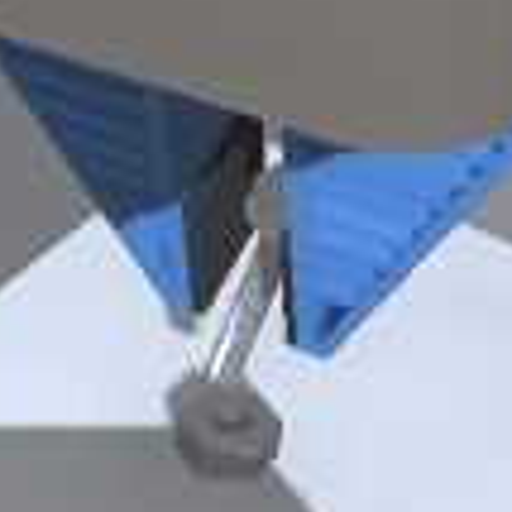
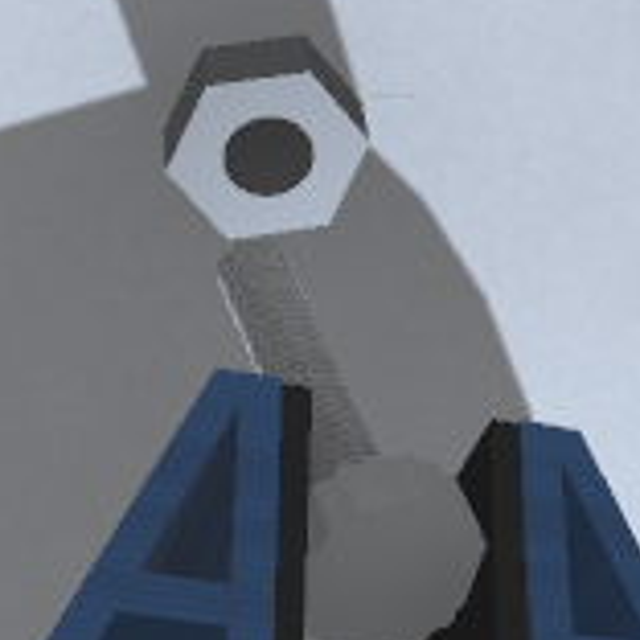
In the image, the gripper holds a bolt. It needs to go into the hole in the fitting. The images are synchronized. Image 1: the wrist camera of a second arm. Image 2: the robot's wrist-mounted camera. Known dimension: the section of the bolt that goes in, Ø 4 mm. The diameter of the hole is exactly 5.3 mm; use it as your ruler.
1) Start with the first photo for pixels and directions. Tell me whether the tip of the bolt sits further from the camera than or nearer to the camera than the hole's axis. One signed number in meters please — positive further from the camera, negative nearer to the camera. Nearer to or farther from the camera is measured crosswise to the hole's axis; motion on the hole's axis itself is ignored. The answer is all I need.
-0.0023

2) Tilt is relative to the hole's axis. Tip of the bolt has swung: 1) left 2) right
1

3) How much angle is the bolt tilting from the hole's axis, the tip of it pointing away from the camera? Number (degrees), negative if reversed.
4
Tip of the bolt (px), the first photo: (222, 373)
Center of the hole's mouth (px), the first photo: (230, 417)
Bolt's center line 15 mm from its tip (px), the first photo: (263, 275)
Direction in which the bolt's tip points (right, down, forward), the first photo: [-0.17, 0.63, 0.76]
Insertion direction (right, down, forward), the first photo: [0.00, 0.73, 0.69]
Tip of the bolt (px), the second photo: (250, 265)
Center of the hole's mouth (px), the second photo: (268, 156)
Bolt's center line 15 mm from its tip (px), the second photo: (323, 428)
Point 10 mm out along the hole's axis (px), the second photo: (280, 244)
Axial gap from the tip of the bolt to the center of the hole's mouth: 0.0080 m
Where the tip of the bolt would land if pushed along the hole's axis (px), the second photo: (242, 194)
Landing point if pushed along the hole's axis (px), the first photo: (213, 428)

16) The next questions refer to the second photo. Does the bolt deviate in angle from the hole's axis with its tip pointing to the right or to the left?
Left

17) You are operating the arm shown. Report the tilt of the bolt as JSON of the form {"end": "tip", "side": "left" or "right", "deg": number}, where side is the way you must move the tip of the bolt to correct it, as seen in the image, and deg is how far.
{"end": "tip", "side": "right", "deg": 11}

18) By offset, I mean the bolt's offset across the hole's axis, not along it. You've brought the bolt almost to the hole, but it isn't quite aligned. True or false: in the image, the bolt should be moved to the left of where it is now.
False

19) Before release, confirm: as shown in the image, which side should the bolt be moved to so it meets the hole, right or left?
Right
